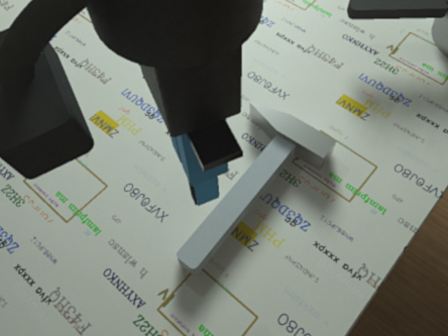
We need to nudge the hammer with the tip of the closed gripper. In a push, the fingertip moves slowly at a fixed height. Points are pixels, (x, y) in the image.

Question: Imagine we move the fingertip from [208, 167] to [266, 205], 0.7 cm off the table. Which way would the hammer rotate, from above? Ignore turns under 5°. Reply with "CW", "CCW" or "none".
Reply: CCW
